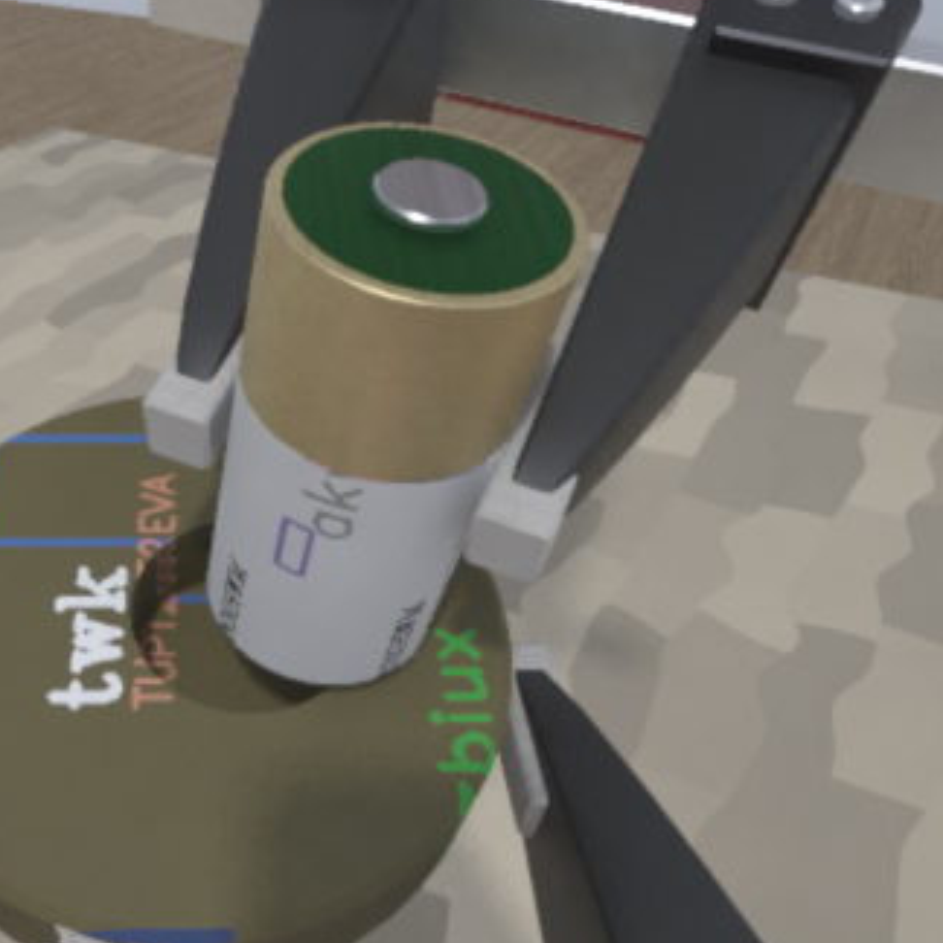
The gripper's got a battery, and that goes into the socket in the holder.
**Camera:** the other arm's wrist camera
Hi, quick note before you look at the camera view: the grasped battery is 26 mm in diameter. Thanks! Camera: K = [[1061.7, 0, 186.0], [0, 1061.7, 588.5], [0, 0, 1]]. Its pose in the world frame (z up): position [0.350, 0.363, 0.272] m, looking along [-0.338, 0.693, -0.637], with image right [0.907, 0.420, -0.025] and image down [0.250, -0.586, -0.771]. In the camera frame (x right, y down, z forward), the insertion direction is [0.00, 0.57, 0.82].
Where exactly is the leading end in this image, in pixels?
(318,592)

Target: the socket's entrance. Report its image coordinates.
(246,610)

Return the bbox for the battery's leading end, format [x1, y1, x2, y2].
[208, 510, 429, 686]

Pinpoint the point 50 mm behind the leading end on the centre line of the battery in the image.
(427,203)

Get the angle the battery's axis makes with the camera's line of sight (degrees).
40°

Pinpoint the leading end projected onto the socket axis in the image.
(247,597)

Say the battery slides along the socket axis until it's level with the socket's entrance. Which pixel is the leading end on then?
(316,605)

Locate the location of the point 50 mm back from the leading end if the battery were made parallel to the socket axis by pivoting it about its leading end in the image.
(384,224)

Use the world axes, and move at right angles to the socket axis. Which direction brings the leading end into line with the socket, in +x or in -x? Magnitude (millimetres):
-x, 7 mm

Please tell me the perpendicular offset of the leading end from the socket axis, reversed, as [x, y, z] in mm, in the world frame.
[-7.2, -4.0, 0.0]

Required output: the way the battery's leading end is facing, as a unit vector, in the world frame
[-0.18, 0.14, -0.97]

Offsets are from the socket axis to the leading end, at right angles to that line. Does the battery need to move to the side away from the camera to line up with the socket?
No

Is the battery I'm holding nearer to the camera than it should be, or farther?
It's farther than it should be.

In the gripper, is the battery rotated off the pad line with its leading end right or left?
left

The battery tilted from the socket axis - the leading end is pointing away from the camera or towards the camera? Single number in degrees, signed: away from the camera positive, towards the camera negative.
-4

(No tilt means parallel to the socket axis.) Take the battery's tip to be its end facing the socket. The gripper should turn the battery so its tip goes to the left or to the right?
So the tip goes to the right.
